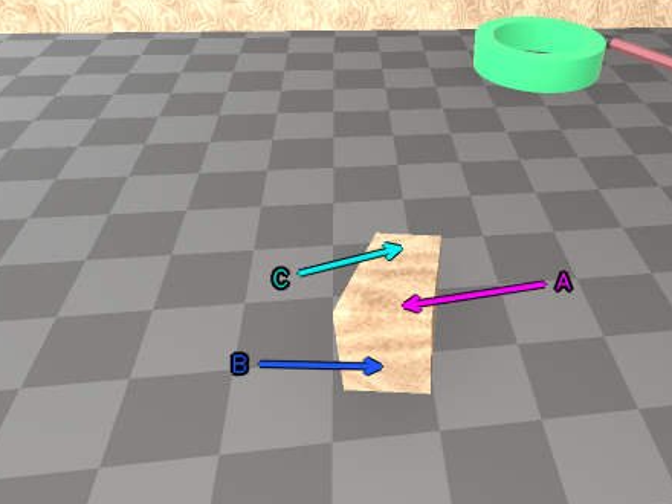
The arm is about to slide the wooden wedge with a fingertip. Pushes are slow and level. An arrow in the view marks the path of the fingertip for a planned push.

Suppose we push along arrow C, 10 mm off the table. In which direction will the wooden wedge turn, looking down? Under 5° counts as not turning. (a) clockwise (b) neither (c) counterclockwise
a
